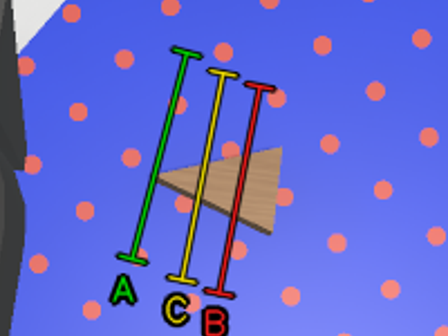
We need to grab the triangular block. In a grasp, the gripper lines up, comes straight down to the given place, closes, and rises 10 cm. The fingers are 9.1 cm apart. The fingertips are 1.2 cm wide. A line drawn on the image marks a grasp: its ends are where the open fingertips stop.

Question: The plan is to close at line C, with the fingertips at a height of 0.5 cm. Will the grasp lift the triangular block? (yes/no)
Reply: yes
